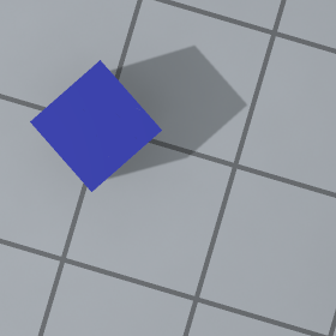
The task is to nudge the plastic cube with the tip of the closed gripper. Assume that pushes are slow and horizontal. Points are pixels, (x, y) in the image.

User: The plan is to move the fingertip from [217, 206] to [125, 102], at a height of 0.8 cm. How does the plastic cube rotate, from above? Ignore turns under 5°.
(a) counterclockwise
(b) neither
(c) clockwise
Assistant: a
